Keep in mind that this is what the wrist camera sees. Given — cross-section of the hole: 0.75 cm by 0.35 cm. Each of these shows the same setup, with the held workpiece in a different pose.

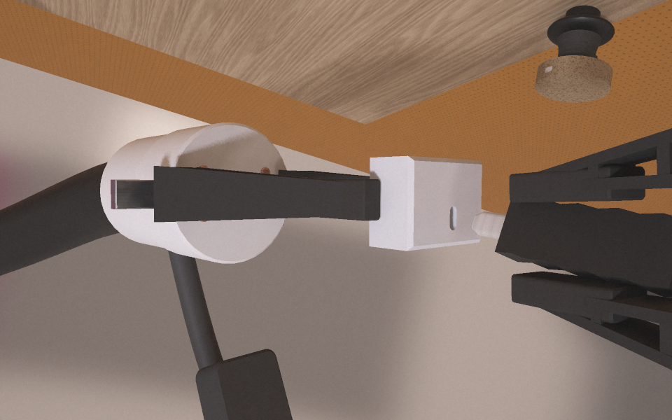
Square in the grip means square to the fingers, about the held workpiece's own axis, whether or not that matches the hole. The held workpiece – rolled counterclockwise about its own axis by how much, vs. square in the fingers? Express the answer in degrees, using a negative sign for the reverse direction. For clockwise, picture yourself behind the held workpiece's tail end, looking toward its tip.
-20

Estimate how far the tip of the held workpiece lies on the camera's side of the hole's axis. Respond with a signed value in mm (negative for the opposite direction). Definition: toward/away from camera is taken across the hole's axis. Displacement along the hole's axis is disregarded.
2.6

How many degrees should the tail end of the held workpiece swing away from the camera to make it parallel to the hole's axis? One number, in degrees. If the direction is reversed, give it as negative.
7
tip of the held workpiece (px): (475, 222)

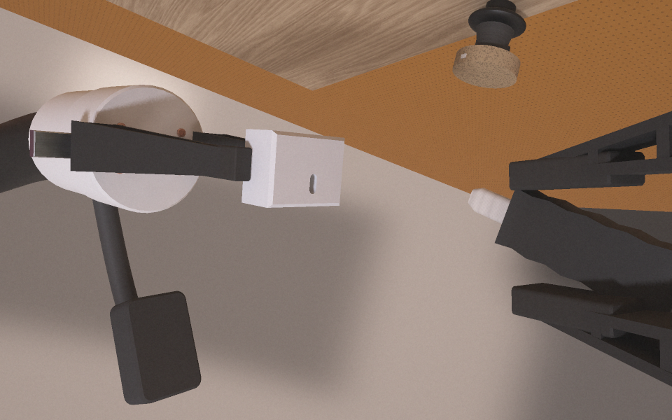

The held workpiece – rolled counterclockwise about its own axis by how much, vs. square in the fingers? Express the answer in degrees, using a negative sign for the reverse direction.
0

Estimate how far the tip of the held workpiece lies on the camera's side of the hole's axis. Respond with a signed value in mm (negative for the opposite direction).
1.8

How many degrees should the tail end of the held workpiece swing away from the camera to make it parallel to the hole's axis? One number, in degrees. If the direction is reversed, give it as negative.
-1
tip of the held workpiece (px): (471, 196)

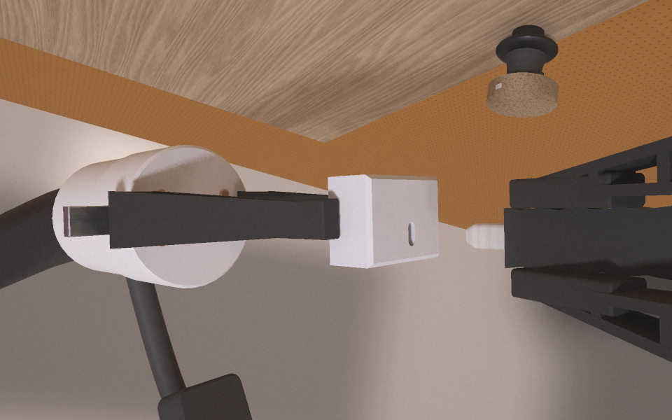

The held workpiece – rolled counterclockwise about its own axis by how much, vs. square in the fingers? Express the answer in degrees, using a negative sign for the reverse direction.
0

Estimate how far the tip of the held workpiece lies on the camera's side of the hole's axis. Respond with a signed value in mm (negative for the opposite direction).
0.0

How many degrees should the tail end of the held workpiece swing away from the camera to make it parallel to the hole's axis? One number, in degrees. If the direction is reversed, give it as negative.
0
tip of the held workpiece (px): (468, 235)
